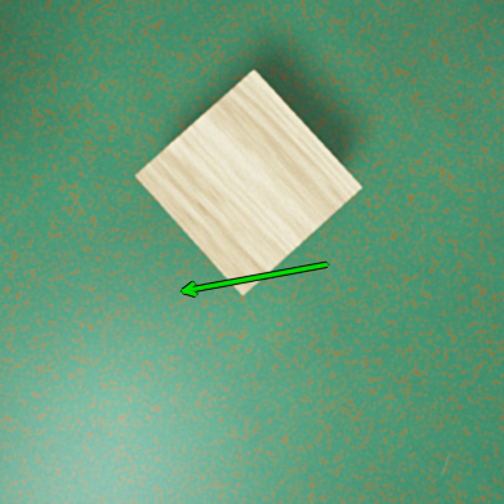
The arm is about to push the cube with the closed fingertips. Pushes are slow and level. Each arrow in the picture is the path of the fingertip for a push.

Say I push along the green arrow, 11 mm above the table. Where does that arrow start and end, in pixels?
From [326, 264] to [183, 290]

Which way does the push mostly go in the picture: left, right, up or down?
left

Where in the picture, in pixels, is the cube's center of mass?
[244, 189]

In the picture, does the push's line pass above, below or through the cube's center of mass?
Below it

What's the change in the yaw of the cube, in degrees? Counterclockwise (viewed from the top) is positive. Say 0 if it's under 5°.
-28
